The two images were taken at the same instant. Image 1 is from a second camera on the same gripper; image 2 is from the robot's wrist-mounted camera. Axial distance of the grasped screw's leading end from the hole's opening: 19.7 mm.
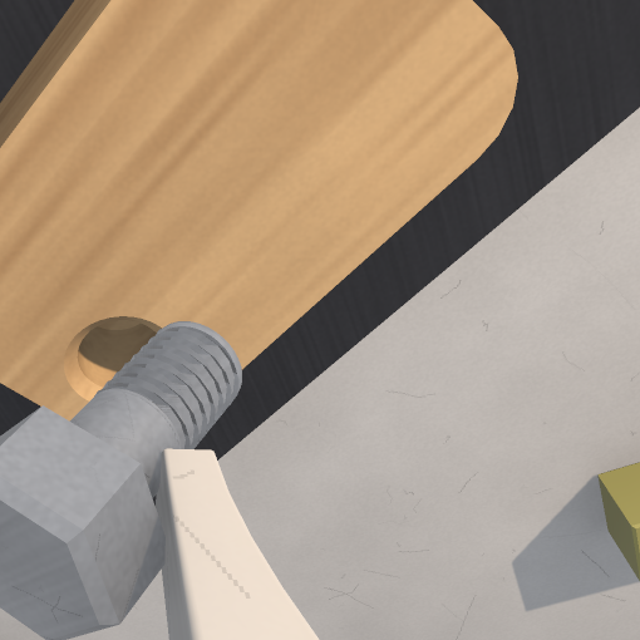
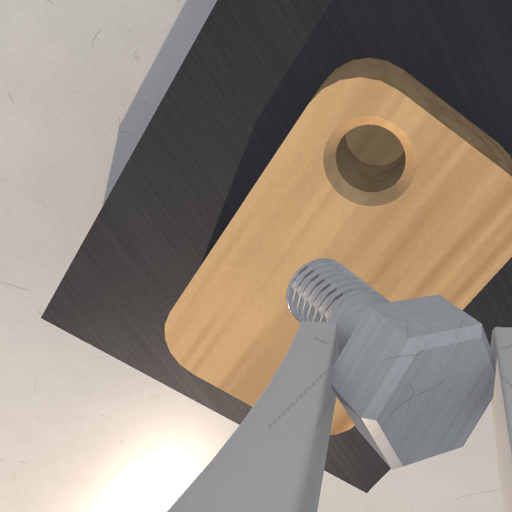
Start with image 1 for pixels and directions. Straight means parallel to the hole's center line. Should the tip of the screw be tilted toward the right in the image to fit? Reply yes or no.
no
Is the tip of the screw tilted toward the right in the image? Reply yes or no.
yes
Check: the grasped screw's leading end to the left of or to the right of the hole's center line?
Right
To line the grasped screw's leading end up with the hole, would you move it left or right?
Left
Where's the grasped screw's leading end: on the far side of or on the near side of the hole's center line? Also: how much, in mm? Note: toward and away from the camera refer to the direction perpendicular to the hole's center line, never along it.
14.1 mm to the near side
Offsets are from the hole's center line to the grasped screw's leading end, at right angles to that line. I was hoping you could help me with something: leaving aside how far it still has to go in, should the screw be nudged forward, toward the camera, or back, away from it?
back
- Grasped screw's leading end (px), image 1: (198, 362)
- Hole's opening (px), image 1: (121, 364)
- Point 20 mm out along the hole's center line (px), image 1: (128, 459)
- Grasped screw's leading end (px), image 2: (318, 290)
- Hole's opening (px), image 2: (369, 162)
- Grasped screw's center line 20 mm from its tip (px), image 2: (378, 344)
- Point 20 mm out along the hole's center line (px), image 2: (359, 203)
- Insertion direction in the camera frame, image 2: [0.01, -0.47, 0.88]
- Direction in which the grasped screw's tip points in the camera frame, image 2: [-0.55, -0.37, 0.75]
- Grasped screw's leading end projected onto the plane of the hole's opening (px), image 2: (333, 239)
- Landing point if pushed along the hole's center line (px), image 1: (182, 273)
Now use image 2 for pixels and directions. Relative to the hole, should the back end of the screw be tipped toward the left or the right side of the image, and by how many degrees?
Toward the left side, 32 degrees
